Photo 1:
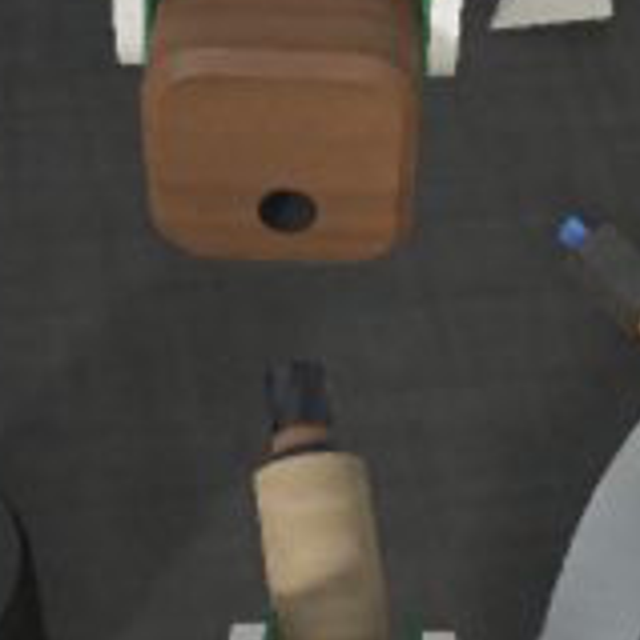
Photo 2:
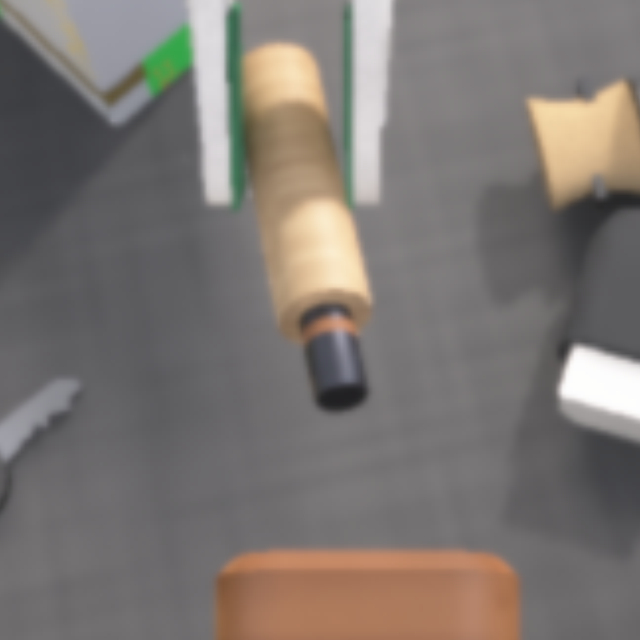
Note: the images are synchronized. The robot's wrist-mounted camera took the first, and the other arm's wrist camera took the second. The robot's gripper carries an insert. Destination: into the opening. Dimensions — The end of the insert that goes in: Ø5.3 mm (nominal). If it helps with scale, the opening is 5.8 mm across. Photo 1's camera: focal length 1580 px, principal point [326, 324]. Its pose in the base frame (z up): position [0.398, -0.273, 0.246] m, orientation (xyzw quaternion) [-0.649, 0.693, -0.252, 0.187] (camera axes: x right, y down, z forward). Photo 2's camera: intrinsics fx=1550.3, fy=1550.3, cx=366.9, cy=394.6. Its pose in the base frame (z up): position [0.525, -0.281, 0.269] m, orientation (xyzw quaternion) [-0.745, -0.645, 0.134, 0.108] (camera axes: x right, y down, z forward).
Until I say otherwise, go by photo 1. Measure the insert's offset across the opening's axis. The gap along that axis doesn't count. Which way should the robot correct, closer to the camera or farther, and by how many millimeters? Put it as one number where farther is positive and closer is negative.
-3.0 mm
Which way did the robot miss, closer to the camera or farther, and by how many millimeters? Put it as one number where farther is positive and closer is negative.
+3.0 mm
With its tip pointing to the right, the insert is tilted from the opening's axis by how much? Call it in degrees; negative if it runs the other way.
-12
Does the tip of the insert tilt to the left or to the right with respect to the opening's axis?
Left
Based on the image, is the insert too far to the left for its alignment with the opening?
No
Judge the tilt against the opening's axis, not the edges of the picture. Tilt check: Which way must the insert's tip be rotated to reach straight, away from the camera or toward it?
The tip must be rotated 17° away from the camera.
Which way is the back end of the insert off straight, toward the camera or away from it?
Away from the camera, by 17°.
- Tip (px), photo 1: [294, 372]
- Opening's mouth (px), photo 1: [287, 211]
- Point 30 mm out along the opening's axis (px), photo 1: [265, 467]
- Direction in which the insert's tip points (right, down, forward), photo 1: [-0.14, -0.90, 0.41]
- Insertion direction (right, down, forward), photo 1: [0.04, -0.74, 0.67]
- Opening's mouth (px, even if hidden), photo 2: [359, 577]
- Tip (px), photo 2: [342, 398]
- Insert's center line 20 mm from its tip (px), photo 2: [307, 232]
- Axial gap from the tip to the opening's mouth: 17.2 mm
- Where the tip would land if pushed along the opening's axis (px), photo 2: [341, 581]
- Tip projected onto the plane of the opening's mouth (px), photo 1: [305, 235]
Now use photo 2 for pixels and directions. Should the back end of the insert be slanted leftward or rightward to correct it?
It should be slanted rightward.
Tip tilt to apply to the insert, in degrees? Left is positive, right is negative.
+10°
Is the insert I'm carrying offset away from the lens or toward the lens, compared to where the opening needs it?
It's offset away from the lens.
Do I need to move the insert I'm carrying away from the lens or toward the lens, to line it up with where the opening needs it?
I need to move it toward the lens.
